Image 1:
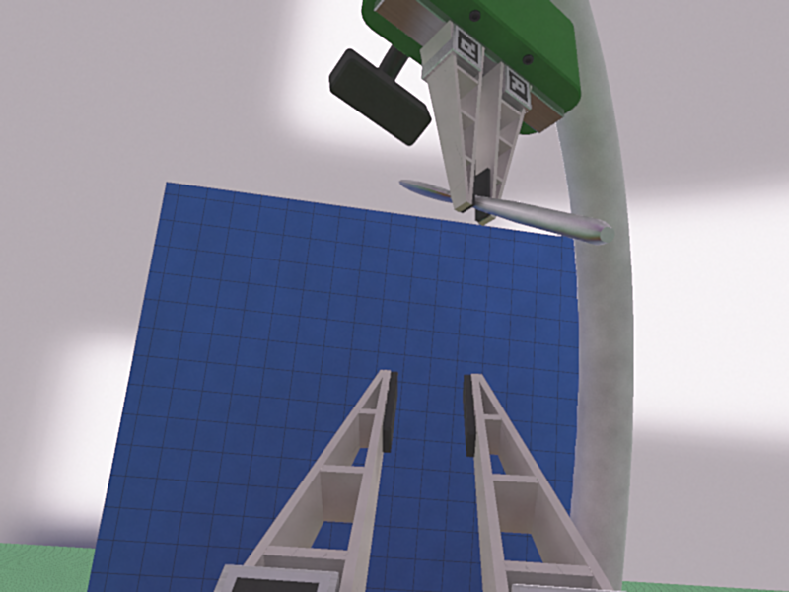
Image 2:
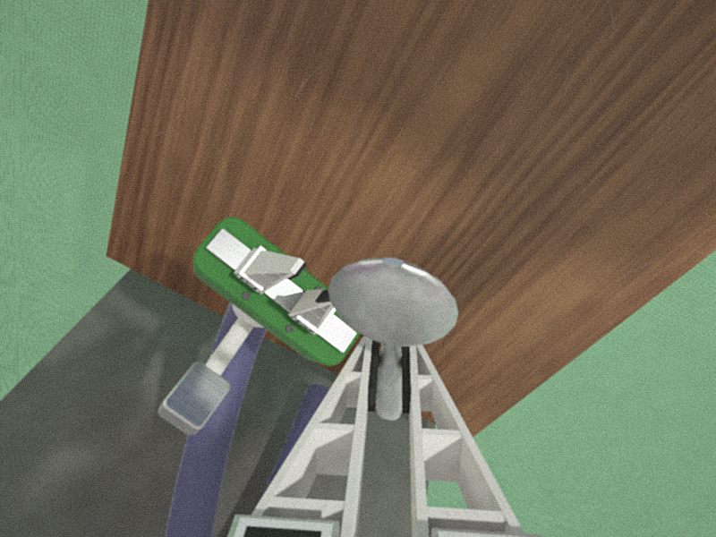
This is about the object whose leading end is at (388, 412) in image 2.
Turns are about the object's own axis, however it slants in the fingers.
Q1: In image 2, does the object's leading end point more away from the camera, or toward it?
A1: Away

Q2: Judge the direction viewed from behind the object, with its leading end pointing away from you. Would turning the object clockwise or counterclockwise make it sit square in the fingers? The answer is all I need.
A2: Counterclockwise

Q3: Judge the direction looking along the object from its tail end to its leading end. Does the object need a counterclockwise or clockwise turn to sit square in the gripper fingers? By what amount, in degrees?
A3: Counterclockwise, 9°

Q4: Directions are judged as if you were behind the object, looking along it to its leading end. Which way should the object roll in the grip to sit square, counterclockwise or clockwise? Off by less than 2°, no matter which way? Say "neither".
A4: Counterclockwise

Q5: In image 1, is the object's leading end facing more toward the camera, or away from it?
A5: Toward
